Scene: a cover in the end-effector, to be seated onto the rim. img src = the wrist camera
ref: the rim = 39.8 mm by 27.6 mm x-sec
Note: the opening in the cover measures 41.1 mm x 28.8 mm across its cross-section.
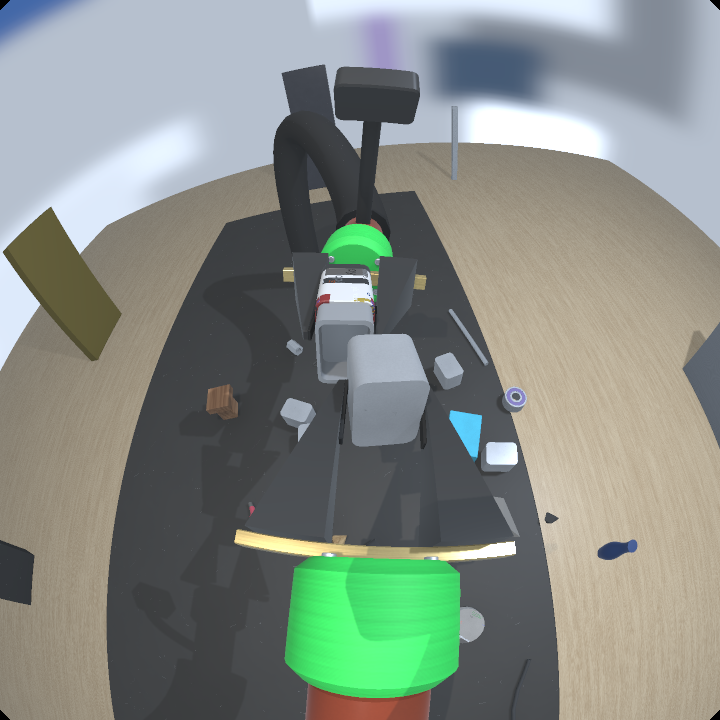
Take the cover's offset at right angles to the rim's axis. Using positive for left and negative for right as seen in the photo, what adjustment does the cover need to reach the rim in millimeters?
+17 mm
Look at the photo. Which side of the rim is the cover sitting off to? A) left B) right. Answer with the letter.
B
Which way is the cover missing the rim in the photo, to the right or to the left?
It's missing it to the right.
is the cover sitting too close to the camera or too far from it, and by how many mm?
too far from the camera, 8 mm
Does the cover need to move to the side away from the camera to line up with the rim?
No
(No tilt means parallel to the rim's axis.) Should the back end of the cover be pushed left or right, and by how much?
Left, 5°
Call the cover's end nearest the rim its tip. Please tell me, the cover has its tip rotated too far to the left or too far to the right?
Too far to the left.
